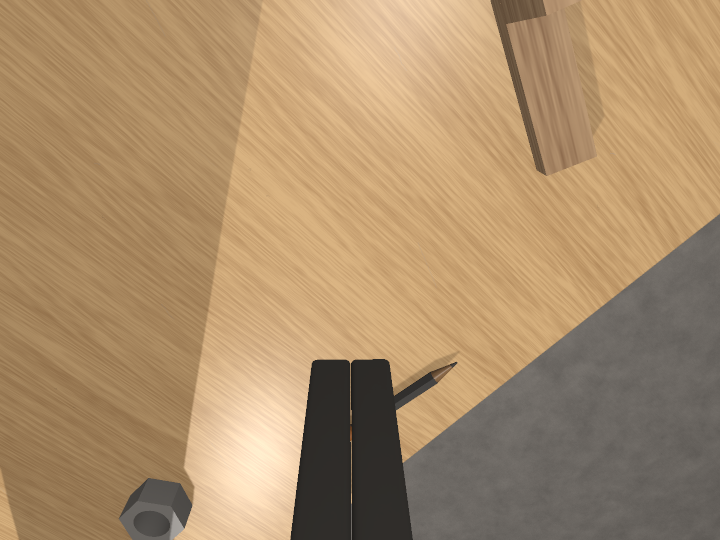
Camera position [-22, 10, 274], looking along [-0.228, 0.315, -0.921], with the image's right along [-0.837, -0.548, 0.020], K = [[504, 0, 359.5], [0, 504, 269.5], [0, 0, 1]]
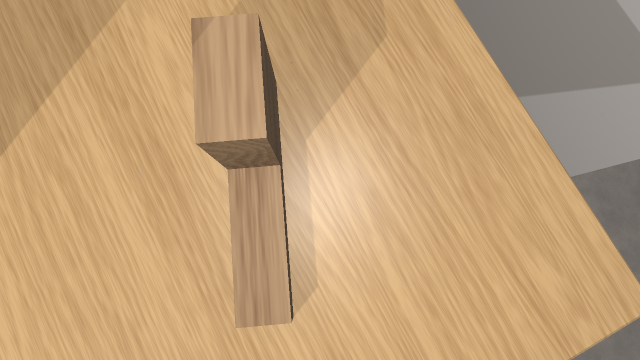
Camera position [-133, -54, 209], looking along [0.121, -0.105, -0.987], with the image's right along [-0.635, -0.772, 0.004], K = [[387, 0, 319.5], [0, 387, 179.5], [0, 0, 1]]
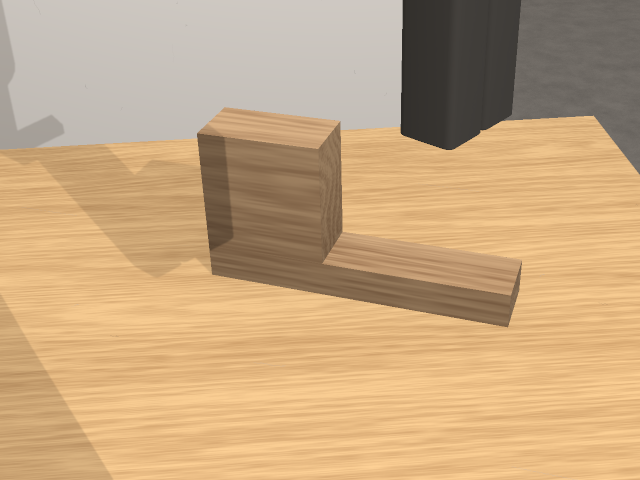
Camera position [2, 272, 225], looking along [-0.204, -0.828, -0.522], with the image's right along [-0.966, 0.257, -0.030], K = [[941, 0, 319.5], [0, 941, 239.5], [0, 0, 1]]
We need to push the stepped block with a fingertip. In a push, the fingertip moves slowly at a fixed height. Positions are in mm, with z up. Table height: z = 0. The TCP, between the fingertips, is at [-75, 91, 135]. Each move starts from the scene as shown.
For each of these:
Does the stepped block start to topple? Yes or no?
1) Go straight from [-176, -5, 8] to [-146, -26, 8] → No
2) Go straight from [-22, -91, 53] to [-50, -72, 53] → No
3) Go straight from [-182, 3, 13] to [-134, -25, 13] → No
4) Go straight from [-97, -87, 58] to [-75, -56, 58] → Yes
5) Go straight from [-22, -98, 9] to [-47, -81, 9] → No
